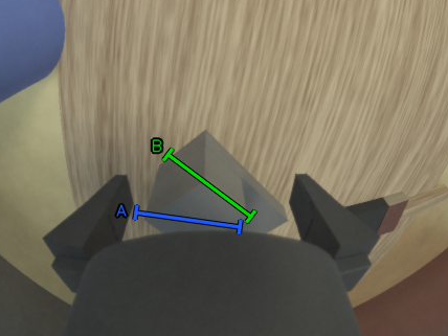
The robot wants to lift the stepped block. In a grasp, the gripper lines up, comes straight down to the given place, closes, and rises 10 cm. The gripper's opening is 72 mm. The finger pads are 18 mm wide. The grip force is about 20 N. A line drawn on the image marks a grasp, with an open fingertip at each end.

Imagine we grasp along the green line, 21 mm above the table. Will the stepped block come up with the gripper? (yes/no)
yes
